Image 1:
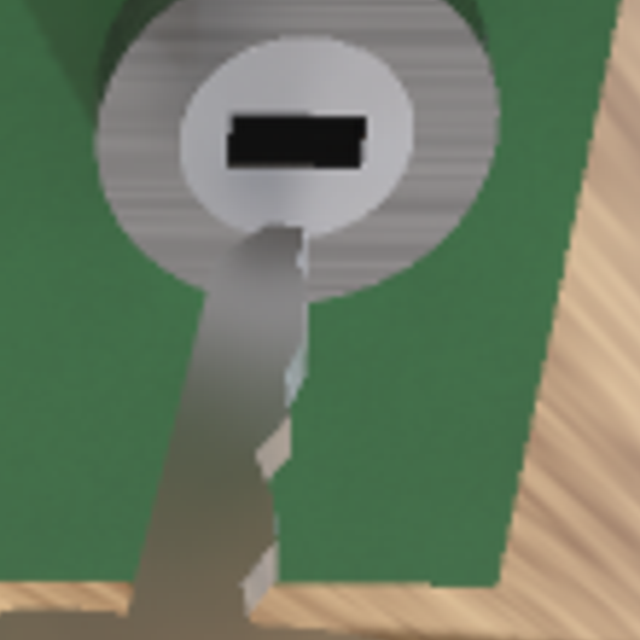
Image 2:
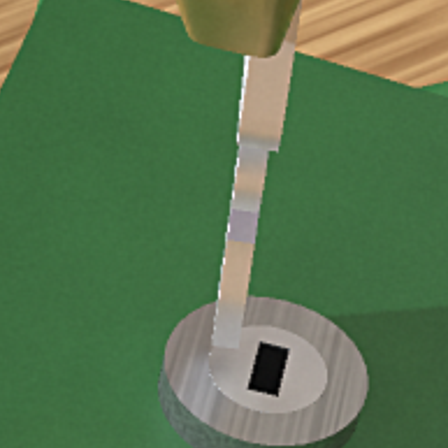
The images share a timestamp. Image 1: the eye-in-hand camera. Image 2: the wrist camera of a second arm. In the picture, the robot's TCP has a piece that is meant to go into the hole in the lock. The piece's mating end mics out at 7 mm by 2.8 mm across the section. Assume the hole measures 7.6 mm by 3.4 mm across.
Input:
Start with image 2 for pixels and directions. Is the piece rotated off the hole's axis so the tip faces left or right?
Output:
Right
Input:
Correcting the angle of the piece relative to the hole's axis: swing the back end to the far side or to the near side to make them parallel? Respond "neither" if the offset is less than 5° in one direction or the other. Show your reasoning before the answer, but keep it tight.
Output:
If it were straight, the piece would be seen about 43° from end-on
It's seen about 54° from end-on
Its back end leans 54 - 43 = 11° to the far side, so its tip points to the near side
Answer: Near side
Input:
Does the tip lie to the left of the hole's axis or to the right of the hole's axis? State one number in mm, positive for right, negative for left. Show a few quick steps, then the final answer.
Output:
Tip at [225, 341], hole at [268, 368]
Gap along the axis ≈ 2.4 mm
Pushed straight in, it lands at [222, 356]
Its miss has a component of 48.4 px left
Scale that way ≈ 9.39 px/mm
Offset = 48.4 / 9.39 = 5.2 mm
Answer: -5.2
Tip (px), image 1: [286, 245]
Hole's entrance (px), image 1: [296, 140]
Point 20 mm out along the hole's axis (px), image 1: [319, 373]
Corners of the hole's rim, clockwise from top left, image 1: [229, 113], [368, 114], [361, 167], [225, 166]
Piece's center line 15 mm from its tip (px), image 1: [243, 432]
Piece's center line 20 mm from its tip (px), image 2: [247, 188]
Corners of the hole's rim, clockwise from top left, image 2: [259, 341], [289, 348], [278, 397], [247, 389]
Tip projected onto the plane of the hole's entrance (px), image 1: [284, 219]
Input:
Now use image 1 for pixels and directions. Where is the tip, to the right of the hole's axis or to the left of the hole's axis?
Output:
Left
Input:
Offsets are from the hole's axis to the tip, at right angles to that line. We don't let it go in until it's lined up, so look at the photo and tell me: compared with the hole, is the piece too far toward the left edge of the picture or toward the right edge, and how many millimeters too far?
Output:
Toward the left edge, 1.1 mm
